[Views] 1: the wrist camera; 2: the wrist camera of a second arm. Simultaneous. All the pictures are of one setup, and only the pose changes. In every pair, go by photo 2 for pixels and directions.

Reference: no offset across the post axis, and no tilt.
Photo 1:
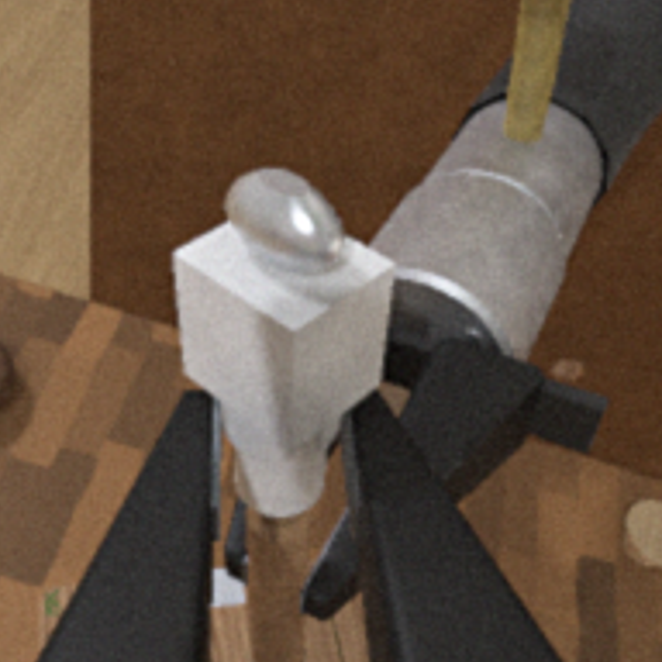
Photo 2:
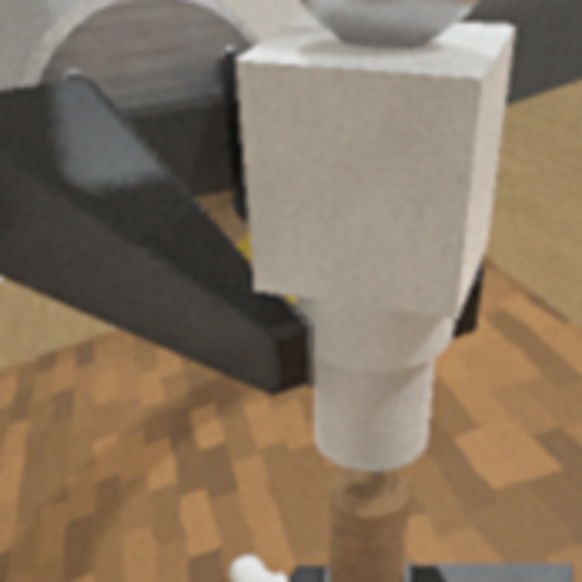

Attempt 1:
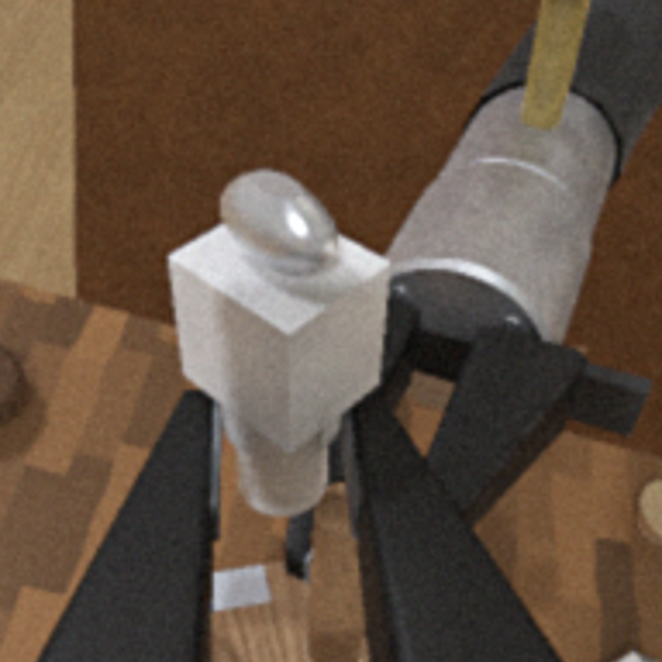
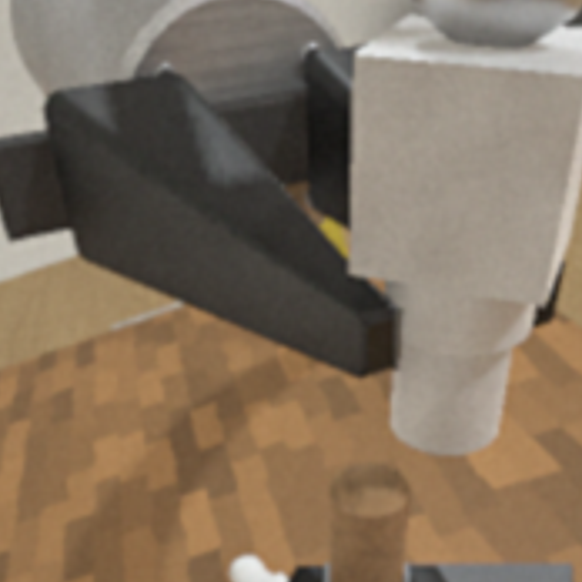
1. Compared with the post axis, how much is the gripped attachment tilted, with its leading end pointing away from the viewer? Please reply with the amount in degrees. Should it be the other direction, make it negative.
-1
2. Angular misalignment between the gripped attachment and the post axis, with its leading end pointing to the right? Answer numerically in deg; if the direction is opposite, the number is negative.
-1

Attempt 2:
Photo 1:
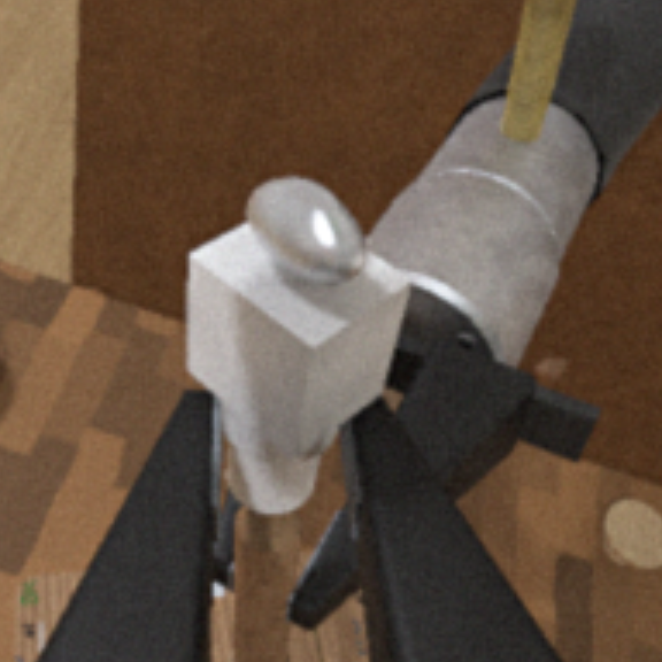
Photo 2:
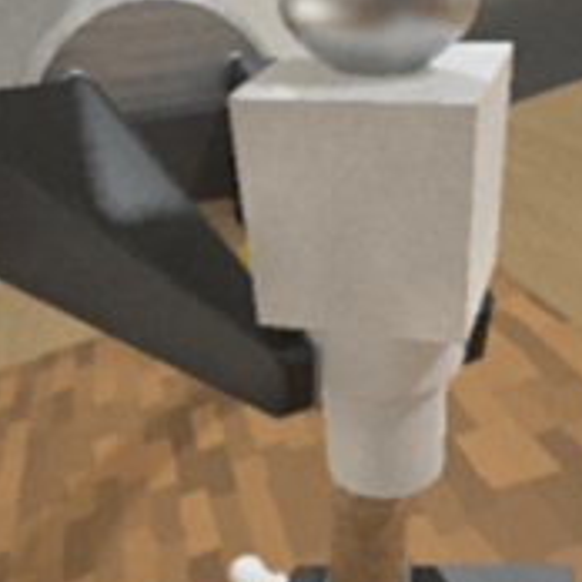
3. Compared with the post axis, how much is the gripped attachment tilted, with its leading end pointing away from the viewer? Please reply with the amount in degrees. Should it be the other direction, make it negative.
0
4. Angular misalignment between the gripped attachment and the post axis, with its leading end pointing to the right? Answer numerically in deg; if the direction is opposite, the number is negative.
3
